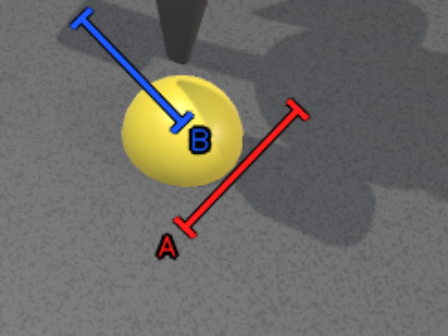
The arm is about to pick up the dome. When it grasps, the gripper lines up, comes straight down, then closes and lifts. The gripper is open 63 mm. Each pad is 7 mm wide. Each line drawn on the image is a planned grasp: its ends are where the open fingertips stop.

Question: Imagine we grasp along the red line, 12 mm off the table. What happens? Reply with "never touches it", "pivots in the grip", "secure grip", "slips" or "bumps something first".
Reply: never touches it
